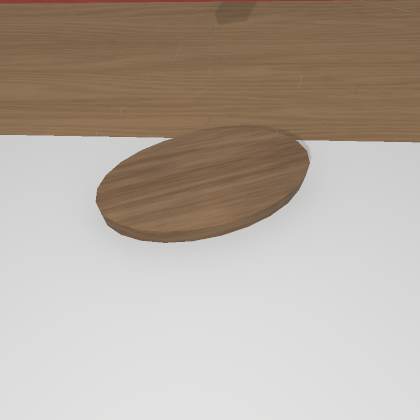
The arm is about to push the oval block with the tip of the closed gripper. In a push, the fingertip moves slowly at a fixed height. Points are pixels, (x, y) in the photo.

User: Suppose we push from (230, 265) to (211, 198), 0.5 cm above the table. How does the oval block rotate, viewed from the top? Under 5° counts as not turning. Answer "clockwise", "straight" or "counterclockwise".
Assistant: straight
